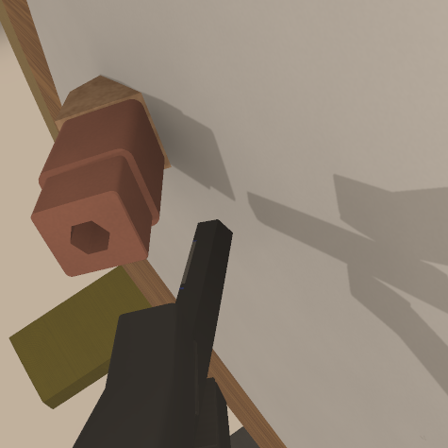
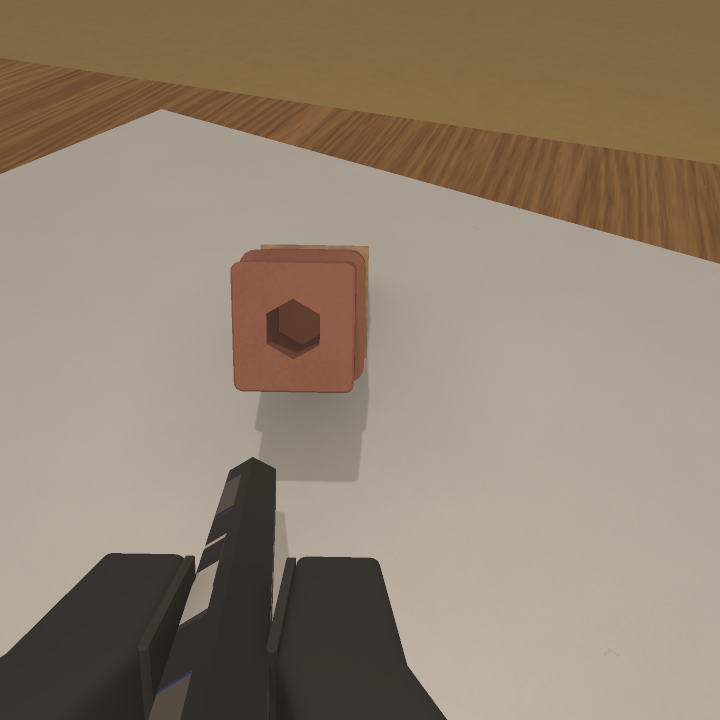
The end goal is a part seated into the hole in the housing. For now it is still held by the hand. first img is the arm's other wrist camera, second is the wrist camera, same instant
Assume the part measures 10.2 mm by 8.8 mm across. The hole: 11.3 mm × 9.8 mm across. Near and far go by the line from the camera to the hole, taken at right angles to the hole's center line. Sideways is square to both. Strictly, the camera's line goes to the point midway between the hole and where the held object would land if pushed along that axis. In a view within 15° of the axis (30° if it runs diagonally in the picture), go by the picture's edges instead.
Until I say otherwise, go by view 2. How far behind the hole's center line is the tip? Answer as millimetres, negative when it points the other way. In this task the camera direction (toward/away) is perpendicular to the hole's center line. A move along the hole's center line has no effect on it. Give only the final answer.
30

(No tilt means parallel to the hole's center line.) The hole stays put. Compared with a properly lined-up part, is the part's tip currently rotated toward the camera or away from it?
The tip is rotated 10° away from the camera.

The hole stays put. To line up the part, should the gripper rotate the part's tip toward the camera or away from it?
Rotate the tip 10° toward the camera.

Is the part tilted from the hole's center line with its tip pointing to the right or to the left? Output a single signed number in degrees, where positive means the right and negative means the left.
-4

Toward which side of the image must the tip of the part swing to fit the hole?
Right

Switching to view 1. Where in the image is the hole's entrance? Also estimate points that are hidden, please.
[89, 238]

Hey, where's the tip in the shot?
[212, 236]

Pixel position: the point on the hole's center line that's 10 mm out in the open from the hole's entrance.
[83, 265]

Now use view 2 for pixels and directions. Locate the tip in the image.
[253, 482]

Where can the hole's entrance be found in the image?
[293, 329]

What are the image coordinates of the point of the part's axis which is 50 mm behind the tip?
[228, 630]

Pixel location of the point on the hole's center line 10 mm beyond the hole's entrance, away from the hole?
[285, 338]

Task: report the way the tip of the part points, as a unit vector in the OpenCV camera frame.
[-0.14, -0.09, 0.99]

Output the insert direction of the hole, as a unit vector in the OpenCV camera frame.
[0.00, -0.21, 0.98]

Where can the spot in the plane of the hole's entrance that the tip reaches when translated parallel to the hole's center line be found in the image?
[254, 480]

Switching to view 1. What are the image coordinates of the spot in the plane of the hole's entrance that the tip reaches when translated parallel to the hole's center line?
[212, 233]
